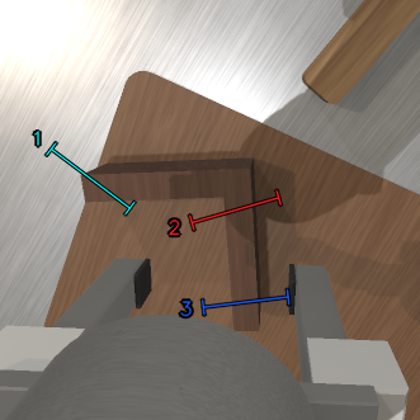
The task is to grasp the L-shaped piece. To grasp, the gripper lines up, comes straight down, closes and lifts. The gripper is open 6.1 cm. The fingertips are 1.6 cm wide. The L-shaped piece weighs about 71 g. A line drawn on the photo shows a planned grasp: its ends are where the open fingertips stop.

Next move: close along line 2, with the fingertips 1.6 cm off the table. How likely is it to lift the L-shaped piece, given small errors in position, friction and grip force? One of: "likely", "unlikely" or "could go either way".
likely
